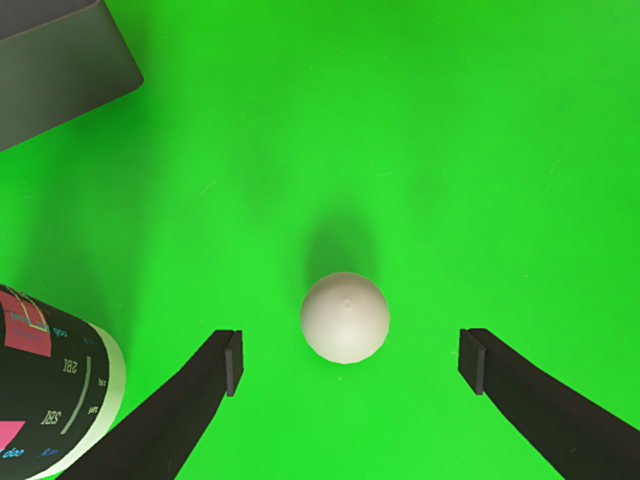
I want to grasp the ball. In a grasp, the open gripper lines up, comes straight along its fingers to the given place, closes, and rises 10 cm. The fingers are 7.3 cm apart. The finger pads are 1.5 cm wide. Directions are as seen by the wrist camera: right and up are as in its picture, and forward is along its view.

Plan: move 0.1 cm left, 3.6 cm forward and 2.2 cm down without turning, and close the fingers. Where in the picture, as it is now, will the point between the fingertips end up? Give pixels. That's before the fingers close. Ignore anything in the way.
[341, 376]

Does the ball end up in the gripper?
No.
